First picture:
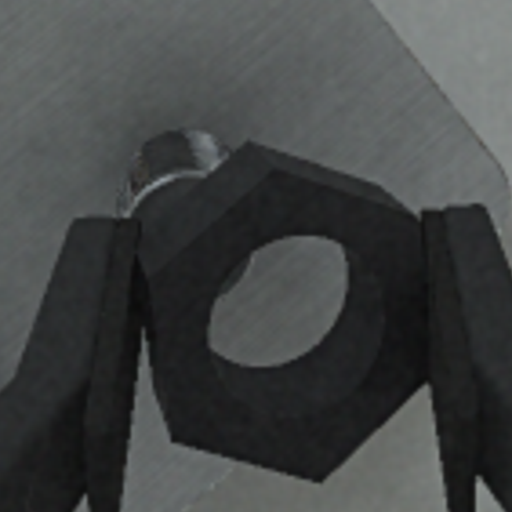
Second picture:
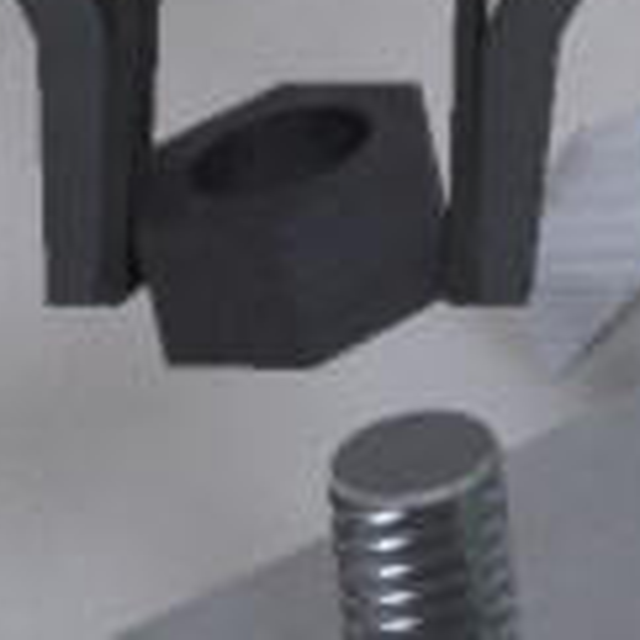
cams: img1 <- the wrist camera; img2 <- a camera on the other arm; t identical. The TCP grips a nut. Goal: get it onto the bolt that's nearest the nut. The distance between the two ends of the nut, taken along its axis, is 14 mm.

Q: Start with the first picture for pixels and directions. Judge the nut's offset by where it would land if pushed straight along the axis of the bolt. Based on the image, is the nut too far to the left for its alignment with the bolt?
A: No
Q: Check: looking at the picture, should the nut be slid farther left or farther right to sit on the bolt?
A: Farther left
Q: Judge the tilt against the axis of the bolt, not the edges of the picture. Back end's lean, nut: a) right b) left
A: a
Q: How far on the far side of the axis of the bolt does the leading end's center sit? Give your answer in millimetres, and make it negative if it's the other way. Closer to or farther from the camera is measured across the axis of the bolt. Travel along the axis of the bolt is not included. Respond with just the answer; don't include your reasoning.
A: 1.7
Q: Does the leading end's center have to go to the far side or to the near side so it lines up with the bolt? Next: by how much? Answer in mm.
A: 1.7 mm to the near side
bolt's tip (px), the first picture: (189, 241)
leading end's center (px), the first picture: (268, 283)
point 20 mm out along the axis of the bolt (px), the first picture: (197, 299)
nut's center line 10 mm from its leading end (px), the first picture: (289, 314)
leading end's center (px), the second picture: (313, 291)
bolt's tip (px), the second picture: (413, 452)
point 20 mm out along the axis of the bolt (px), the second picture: (390, 241)
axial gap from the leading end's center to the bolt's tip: 15.9 mm
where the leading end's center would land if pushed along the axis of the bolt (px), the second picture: (331, 458)
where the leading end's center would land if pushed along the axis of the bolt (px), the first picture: (255, 240)
